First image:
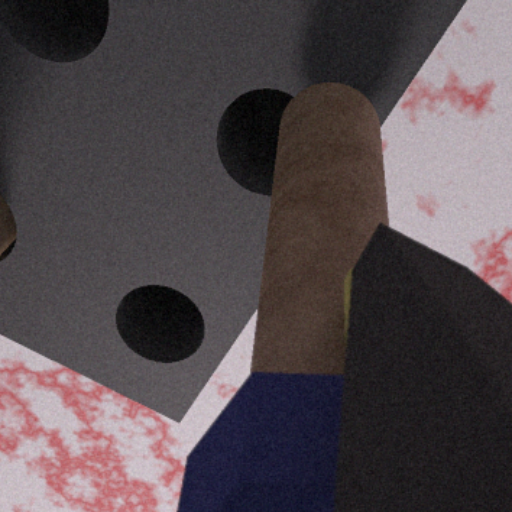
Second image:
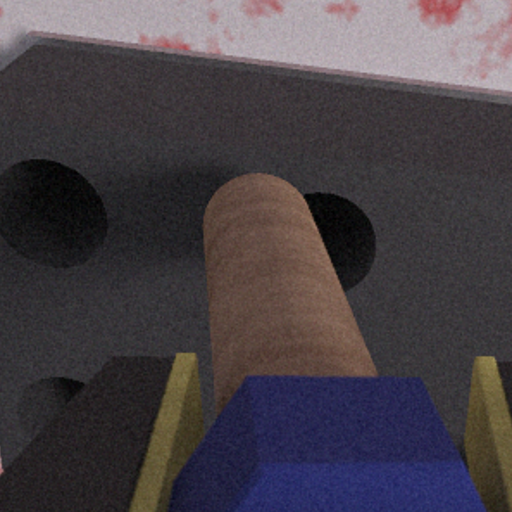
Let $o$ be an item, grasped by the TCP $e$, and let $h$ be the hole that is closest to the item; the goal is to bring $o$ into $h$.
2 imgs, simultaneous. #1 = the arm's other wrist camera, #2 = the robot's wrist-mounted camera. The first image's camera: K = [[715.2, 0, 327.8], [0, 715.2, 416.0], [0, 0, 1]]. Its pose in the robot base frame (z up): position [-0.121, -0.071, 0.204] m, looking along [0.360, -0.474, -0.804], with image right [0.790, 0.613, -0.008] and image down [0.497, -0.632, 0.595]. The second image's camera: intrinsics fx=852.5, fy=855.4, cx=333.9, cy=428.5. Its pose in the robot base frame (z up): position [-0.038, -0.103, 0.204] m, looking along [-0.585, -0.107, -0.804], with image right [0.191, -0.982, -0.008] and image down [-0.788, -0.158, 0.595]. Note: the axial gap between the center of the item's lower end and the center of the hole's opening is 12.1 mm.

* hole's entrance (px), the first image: (268, 144)
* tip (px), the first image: (330, 133)
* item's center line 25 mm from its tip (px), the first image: (329, 204)
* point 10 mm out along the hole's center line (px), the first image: (264, 159)
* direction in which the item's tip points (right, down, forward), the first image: [0.01, -0.73, 0.68]
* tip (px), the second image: (257, 228)
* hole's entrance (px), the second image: (320, 246)
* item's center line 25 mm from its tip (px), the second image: (271, 283)
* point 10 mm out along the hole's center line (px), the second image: (319, 270)
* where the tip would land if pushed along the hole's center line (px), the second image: (263, 201)
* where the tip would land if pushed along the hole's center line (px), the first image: (330, 117)
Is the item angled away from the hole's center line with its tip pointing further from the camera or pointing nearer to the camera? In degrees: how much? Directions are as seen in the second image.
6 degrees further
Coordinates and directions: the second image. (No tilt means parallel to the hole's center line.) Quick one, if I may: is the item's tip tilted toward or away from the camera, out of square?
Away
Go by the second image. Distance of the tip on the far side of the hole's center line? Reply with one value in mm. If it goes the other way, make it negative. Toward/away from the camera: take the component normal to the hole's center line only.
-7
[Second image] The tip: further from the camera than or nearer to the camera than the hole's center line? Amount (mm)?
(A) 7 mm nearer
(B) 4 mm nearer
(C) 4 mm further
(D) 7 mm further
A
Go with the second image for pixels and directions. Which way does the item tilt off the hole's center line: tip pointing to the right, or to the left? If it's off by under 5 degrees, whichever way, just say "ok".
left
